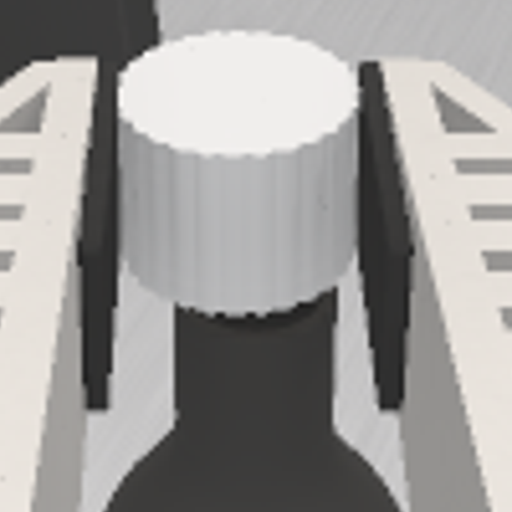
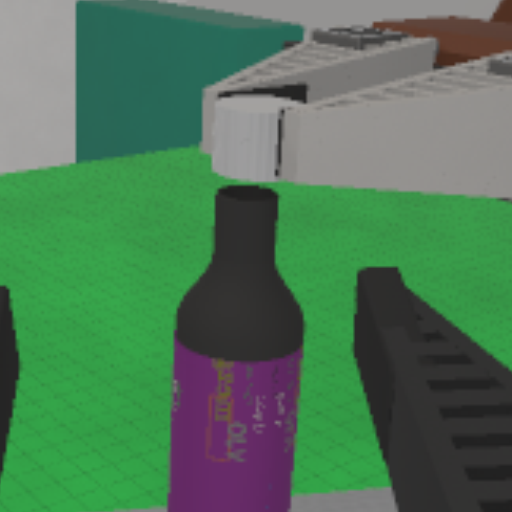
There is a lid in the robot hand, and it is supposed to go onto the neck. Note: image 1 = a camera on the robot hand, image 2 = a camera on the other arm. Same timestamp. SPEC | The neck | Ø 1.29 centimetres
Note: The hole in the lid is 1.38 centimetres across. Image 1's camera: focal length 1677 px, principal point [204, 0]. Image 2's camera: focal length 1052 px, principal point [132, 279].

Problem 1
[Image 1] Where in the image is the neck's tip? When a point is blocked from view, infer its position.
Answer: [255, 288]

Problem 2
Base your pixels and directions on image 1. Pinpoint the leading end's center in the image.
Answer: [237, 241]

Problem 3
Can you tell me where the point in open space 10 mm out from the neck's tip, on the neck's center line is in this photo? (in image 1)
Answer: [255, 181]

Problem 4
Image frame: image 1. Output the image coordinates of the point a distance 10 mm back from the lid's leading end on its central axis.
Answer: [236, 131]

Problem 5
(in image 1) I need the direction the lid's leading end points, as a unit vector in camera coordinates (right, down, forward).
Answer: [0.02, 0.89, 0.46]

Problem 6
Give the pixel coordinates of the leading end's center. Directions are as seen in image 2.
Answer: [256, 170]

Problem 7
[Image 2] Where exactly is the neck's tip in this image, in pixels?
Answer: [247, 192]

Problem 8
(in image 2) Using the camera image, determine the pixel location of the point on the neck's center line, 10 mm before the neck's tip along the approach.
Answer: [250, 145]

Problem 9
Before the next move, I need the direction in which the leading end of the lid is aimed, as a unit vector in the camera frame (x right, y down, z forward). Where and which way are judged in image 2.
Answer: [-0.03, 0.93, 0.36]

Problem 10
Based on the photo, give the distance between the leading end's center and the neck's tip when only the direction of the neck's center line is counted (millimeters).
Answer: 5.0

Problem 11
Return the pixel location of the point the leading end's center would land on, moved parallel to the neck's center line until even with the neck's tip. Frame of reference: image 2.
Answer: [254, 193]

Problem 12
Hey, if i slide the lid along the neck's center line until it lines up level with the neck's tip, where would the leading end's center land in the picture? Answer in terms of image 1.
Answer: [237, 294]

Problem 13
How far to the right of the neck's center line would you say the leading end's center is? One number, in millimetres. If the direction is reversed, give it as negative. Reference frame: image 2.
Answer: 1.5

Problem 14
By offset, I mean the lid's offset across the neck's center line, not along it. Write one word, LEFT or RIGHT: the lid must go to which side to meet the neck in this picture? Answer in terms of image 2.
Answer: LEFT

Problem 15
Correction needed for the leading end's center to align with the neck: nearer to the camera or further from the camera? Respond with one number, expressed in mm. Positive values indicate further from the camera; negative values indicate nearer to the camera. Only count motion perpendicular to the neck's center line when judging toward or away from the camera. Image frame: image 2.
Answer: 0.6
